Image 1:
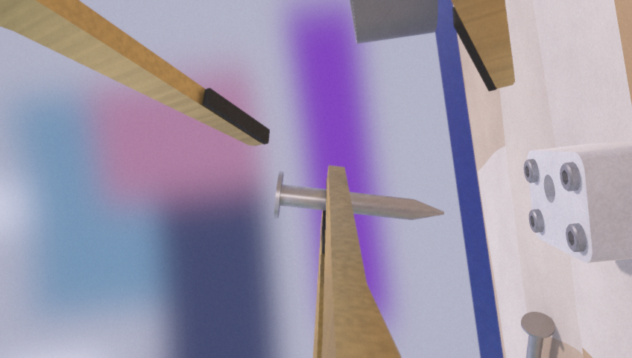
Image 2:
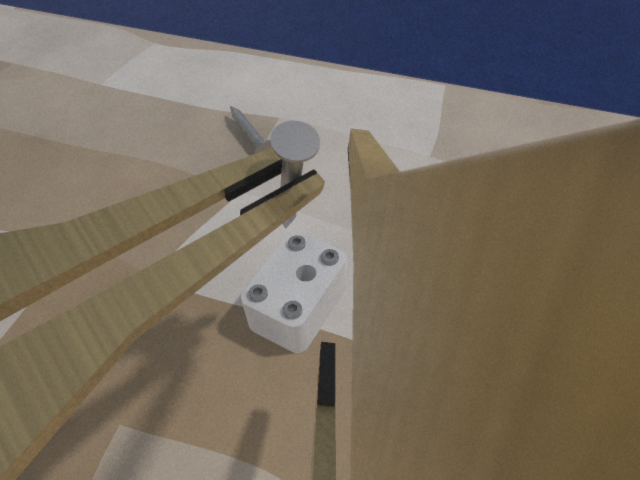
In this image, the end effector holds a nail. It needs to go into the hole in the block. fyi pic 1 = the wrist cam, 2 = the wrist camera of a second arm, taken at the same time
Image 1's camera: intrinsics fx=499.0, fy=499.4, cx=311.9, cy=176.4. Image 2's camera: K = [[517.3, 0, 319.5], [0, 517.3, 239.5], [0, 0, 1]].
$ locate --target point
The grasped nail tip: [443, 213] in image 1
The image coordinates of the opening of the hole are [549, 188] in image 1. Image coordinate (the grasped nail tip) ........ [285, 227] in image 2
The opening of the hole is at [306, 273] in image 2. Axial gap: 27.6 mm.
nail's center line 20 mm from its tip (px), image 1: [364, 204]
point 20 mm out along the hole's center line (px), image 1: [469, 197]
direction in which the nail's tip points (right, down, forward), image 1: [0.99, 0.11, 0.02]
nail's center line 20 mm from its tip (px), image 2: [289, 191]
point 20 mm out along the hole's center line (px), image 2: [302, 236]
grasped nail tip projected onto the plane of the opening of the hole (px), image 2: [293, 279]
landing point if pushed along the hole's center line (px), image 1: [557, 200]

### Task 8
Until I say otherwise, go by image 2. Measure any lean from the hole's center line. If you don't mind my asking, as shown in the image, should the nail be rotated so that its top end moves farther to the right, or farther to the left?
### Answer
Its top end should move 7.2° farther to the left.

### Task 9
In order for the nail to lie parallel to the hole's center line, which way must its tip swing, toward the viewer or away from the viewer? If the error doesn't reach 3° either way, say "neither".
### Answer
toward

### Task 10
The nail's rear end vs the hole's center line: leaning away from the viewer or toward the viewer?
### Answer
toward

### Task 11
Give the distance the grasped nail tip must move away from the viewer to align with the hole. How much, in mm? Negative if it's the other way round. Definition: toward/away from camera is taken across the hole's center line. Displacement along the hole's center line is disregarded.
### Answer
2

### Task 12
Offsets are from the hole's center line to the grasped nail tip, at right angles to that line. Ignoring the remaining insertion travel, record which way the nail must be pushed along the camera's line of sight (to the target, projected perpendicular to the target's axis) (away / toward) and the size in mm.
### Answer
Away, 2 mm

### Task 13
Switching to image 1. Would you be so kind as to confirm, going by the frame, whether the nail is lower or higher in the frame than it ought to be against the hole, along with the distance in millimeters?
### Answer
Lower, 3 mm

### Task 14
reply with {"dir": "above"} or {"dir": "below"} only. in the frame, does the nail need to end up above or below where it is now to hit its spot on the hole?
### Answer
{"dir": "above"}
